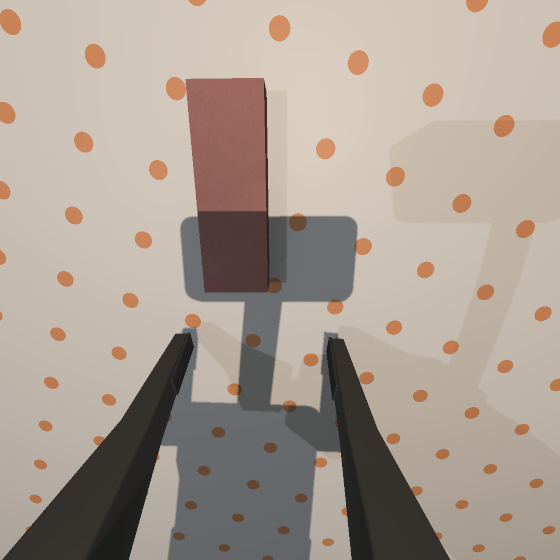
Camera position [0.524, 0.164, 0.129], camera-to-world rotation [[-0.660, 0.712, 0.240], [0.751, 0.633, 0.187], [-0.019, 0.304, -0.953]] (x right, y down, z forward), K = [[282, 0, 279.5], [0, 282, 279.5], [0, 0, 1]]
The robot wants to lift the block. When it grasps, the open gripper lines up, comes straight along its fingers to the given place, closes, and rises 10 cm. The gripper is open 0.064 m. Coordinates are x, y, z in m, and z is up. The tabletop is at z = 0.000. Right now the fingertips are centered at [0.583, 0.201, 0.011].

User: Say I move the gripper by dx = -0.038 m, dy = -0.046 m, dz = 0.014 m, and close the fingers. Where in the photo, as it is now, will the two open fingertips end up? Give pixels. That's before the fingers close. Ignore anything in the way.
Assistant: [137, 216] and [313, 221]

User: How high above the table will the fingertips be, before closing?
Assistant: 0.025 m

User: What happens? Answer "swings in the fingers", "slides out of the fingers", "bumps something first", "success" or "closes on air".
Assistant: closes on air

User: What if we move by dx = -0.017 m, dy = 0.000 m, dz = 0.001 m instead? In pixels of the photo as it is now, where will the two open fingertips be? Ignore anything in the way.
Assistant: [213, 315] and [354, 320]
